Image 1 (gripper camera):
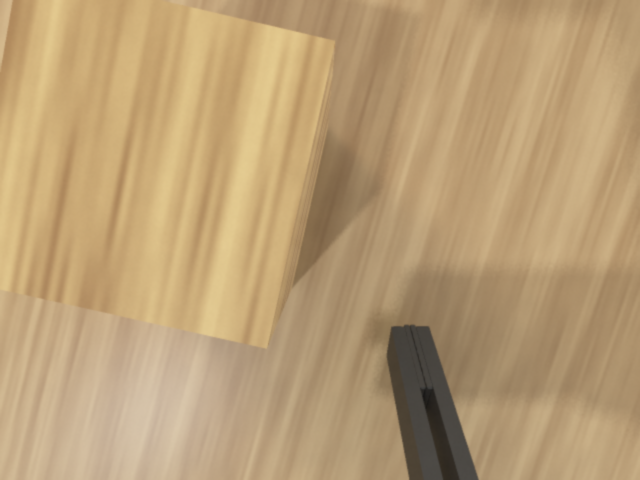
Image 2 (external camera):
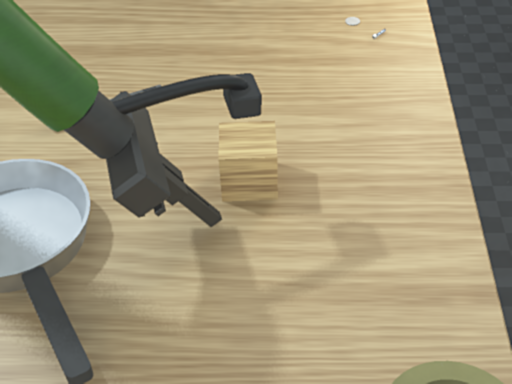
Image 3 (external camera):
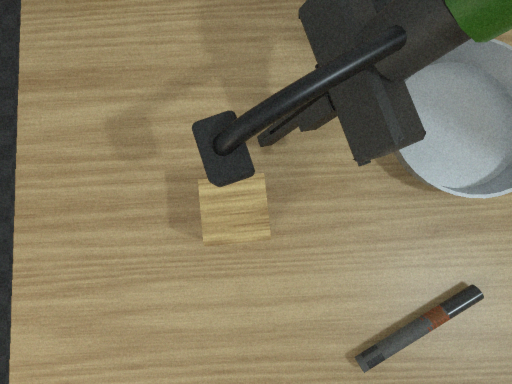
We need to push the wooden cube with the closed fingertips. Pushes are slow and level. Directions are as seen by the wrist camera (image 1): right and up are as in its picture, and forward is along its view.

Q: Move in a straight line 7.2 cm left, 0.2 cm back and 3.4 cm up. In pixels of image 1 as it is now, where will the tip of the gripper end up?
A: (182, 234)

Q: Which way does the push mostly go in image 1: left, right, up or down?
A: left

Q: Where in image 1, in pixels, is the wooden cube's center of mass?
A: (200, 181)

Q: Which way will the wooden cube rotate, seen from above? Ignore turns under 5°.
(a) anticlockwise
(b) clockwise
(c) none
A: b
